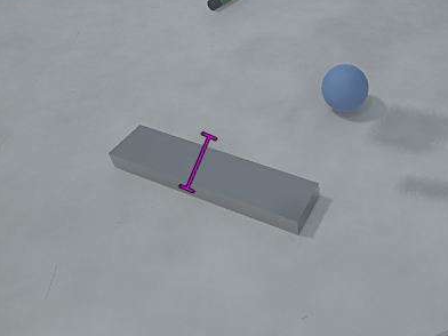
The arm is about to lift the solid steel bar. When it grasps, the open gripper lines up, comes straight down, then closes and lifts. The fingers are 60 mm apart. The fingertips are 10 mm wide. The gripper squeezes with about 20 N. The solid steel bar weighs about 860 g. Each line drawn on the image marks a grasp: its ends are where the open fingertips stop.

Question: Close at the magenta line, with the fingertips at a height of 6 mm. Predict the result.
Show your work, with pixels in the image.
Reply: Open fingertips: (186, 188) and (209, 136)
Way in: a finger hits the solid steel bar at (189, 181).
Answer: A finger hits the solid steel bar on the way in.
